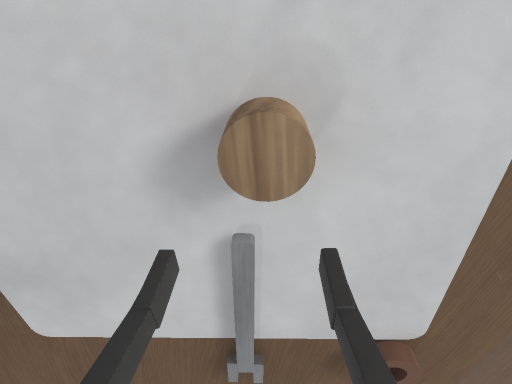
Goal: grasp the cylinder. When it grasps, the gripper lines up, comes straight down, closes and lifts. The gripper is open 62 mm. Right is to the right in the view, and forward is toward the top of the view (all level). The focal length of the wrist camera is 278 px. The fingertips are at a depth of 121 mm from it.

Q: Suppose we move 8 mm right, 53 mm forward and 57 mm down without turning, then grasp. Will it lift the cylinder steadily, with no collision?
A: No

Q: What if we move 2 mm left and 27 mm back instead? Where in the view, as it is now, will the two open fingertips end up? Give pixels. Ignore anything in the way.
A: (181, 298) and (307, 298)

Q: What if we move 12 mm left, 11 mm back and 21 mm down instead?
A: (167, 244) and (286, 243)

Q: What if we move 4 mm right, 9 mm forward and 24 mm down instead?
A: (194, 211) and (321, 210)
